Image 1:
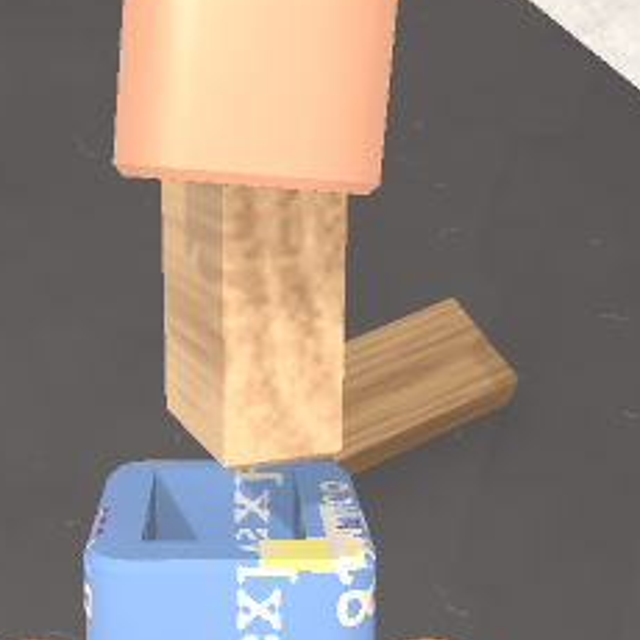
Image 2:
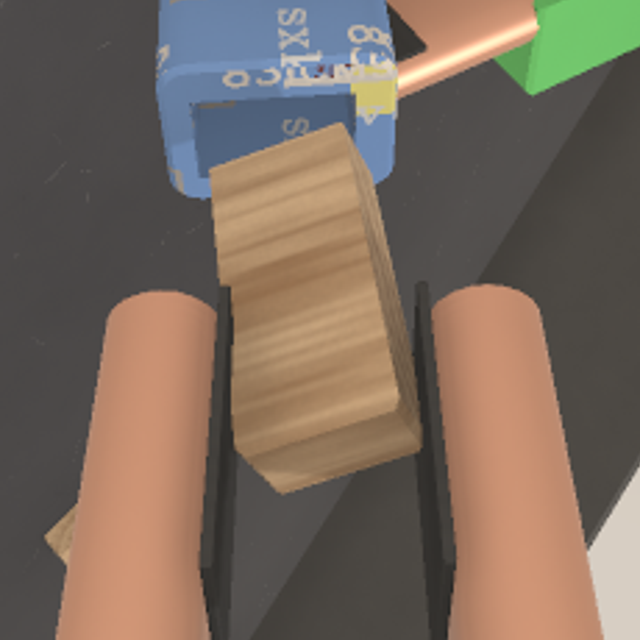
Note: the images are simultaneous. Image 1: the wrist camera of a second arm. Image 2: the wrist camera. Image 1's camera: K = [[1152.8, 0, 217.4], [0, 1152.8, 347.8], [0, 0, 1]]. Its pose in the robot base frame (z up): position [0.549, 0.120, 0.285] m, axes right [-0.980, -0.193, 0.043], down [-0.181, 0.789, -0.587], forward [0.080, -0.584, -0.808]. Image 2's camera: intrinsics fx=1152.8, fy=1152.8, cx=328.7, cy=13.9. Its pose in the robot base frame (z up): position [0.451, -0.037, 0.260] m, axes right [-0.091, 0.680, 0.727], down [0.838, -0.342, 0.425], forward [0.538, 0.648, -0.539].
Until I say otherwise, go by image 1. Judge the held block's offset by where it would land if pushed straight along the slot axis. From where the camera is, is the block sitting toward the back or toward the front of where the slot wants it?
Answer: front
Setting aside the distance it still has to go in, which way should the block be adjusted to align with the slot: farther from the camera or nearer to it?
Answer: Farther
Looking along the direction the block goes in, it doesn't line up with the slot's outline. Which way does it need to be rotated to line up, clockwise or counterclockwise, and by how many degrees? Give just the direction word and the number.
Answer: clockwise 20
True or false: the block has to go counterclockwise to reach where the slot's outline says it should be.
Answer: False.
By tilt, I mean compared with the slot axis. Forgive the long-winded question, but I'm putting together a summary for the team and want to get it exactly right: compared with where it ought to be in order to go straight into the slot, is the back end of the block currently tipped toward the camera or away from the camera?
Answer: Toward
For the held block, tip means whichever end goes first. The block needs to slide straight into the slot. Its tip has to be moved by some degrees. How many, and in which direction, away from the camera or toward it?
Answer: 4 degrees, toward the camera.
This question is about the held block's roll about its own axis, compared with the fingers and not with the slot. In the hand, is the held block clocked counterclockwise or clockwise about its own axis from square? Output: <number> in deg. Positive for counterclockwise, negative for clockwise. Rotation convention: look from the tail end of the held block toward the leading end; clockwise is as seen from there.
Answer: 20
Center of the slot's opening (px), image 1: x=224, y=501
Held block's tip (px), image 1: x=249, y=436
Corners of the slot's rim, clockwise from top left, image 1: x=155, y=469, x=293, y=468, x=306, y=540, x=141, y=540
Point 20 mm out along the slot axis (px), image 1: x=222, y=322
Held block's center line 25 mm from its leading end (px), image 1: x=248, y=202
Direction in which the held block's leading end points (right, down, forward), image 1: [0.01, 0.96, 0.27]
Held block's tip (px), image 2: x=291, y=167
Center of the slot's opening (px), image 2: x=275, y=137
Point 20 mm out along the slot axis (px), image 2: x=282, y=252
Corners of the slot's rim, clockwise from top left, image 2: x=189, y=102, x=356, y=92, x=354, y=168, x=199, y=178
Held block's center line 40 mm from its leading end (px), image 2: x=335, y=442
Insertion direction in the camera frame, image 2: [-0.08, -0.68, 0.73]
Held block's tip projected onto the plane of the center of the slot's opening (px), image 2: x=288, y=123
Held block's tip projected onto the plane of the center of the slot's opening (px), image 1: x=249, y=507
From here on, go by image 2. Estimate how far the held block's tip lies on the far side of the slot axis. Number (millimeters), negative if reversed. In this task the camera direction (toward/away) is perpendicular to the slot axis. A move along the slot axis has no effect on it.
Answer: -2.7
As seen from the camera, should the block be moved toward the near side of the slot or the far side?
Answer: far
